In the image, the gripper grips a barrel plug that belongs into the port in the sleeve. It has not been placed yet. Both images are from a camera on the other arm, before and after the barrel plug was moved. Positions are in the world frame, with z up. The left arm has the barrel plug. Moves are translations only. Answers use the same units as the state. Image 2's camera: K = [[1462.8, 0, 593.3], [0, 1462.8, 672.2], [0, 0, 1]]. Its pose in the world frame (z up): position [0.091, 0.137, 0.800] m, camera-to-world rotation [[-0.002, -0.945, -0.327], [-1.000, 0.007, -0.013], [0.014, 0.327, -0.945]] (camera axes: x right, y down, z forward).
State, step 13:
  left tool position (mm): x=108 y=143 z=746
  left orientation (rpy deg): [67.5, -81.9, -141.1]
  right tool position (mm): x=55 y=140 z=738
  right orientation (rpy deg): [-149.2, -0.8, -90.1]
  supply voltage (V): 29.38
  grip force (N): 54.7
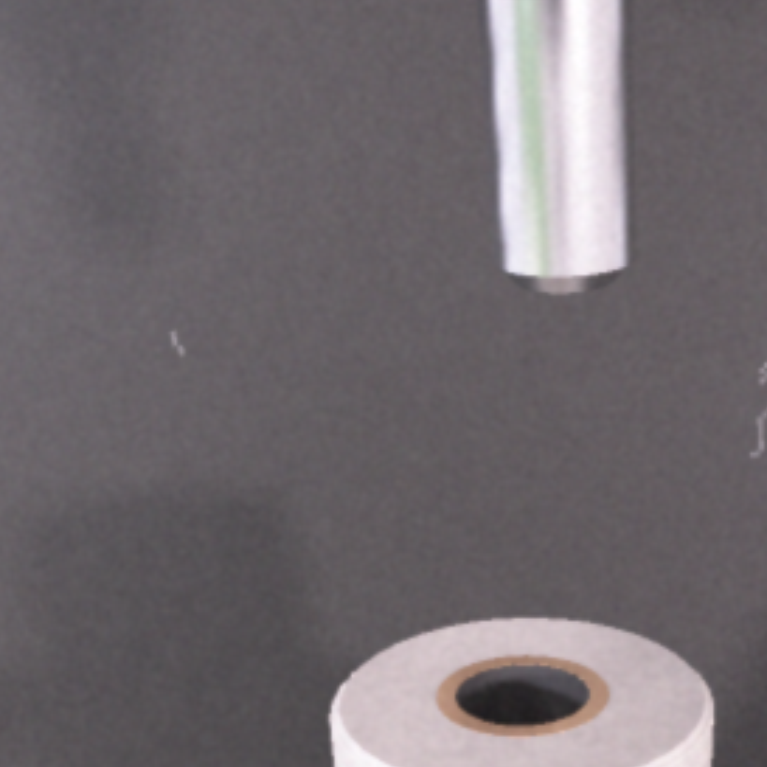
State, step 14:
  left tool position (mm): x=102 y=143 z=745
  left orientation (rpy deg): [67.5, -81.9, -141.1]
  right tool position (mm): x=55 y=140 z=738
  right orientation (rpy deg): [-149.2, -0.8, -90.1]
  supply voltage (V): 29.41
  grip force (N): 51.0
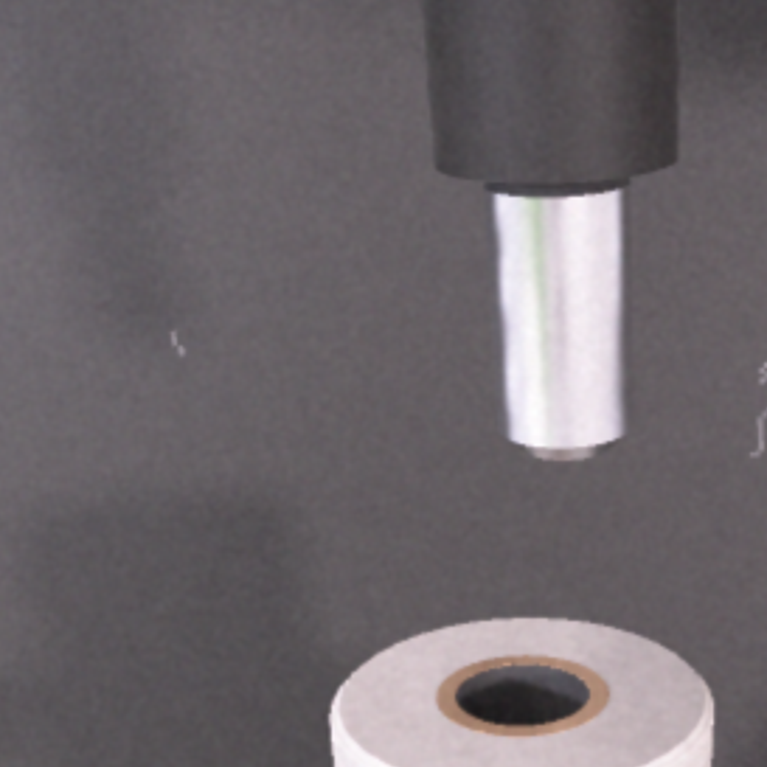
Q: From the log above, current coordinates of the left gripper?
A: x=102 y=143 z=745
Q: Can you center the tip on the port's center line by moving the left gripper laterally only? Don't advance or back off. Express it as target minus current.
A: x=0 y=2 z=0
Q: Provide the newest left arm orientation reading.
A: [67.5, -81.9, -141.1]
